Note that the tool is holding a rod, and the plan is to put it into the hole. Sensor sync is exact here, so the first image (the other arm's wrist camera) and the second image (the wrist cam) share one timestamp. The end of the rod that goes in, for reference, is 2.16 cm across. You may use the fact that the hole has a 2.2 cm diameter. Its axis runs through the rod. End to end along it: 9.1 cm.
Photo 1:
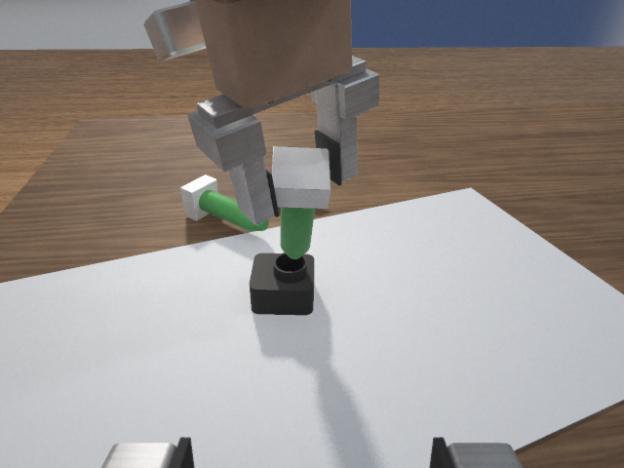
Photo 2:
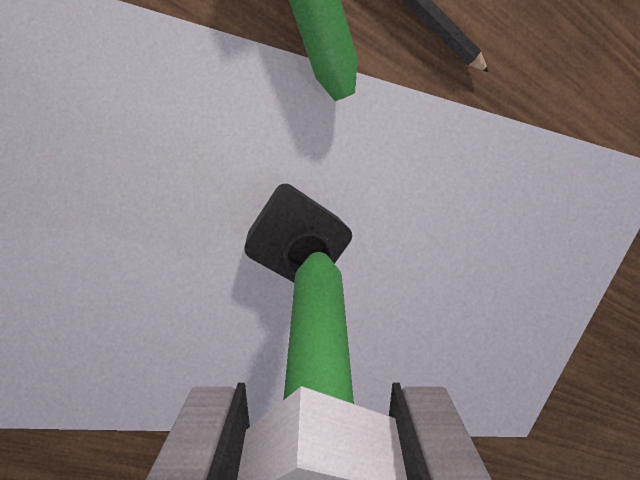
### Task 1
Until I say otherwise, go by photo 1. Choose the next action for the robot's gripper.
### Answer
Swing the rod's tail end 2 degrees left and 20 degrees to the far side, pivoting on its tip. Move the rod 3 mm left and 2 mm to the near side. Then slide it straight in.
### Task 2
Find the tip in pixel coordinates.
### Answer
(294, 253)
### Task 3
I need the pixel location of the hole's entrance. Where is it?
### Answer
(290, 262)
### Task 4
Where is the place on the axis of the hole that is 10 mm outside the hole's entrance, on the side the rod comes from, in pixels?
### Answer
(290, 251)
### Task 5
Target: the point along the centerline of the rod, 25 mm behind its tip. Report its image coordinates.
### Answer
(296, 233)
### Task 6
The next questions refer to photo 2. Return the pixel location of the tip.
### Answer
(318, 260)
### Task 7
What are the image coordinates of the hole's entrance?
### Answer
(309, 256)
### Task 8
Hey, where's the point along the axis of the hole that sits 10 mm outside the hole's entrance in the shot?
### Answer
(311, 263)
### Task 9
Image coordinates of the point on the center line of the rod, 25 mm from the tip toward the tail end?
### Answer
(318, 298)
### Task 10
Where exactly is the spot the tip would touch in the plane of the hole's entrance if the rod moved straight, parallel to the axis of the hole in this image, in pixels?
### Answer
(316, 255)
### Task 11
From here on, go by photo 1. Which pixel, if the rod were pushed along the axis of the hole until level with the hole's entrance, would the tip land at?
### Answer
(294, 260)
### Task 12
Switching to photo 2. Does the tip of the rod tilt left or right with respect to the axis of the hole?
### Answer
Right
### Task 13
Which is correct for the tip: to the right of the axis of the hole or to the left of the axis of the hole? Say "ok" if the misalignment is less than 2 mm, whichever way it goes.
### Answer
Right
